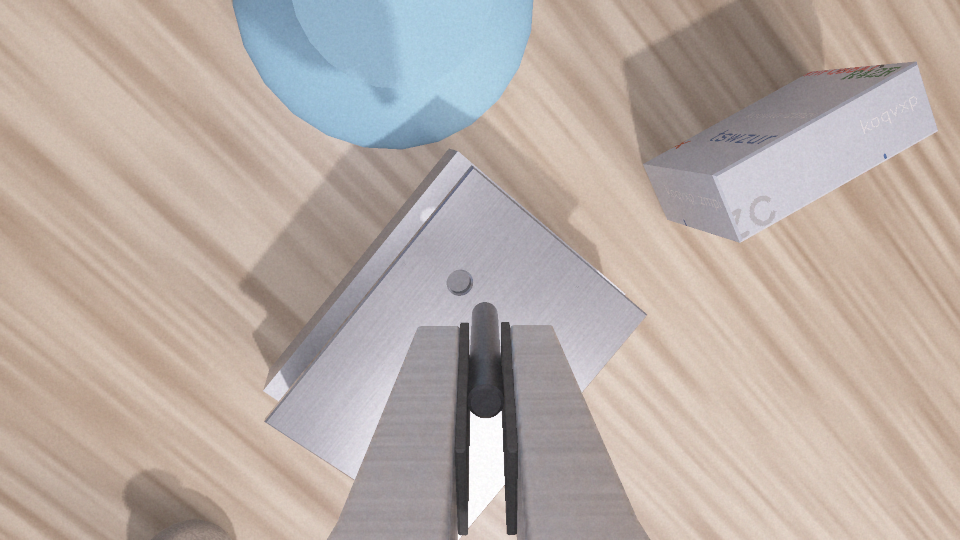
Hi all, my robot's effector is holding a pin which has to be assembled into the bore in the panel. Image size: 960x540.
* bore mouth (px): (459, 282)
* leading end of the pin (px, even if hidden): (484, 313)
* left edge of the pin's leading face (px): (474, 313)
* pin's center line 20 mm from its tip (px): (485, 351)
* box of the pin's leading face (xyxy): [474, 303, 495, 323]
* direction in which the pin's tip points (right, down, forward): [0.00, -0.22, 0.98]
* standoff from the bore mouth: 31.9 mm
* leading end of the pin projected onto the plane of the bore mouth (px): (456, 274)

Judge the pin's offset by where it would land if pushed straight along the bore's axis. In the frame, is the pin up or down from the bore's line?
It's up from the line in the frame.

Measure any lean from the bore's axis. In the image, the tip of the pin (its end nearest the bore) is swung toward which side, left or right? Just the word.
right
